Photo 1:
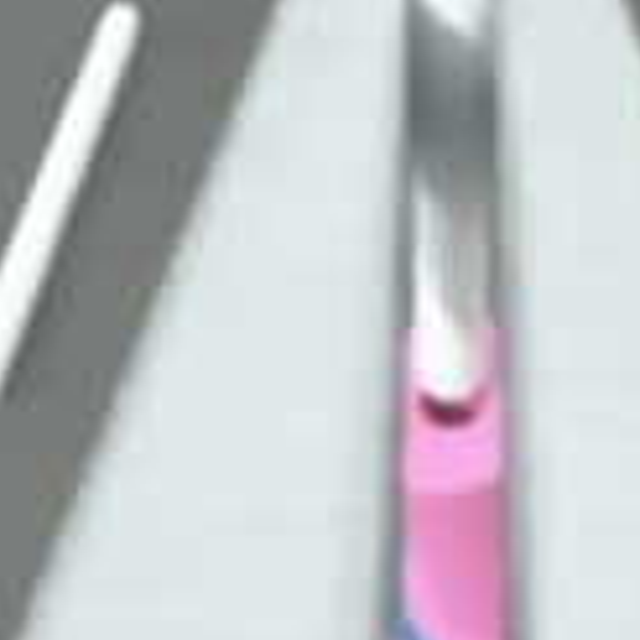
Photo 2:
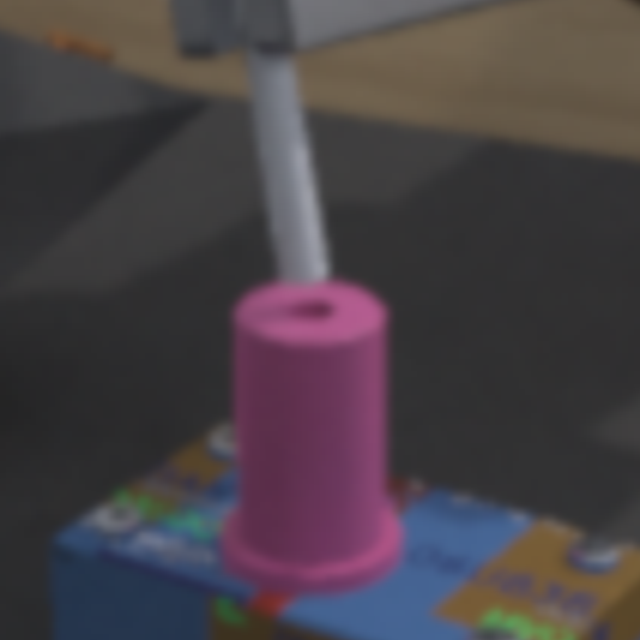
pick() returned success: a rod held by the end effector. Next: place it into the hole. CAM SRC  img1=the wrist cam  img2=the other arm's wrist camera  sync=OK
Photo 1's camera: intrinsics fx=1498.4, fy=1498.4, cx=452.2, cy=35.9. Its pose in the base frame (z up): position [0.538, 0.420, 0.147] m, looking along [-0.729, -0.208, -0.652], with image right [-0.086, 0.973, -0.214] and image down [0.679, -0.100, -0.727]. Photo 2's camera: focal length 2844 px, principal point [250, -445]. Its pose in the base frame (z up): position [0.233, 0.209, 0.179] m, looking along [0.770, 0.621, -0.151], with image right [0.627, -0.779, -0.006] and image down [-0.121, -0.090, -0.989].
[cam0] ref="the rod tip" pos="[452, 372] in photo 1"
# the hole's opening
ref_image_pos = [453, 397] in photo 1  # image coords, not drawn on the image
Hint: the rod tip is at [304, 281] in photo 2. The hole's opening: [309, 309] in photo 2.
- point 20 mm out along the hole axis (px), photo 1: [393, 237]
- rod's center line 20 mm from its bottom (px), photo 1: [452, 211]
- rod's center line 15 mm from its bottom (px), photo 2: [282, 149]
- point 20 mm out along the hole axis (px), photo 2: [309, 139]
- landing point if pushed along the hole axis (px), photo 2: [304, 308]
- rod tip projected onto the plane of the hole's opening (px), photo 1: [461, 395]
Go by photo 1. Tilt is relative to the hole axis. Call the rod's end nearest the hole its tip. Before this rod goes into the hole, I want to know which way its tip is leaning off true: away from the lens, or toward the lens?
Away from the lens
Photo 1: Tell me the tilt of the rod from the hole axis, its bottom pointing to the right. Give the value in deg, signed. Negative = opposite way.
-11
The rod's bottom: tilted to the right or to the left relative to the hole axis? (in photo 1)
left
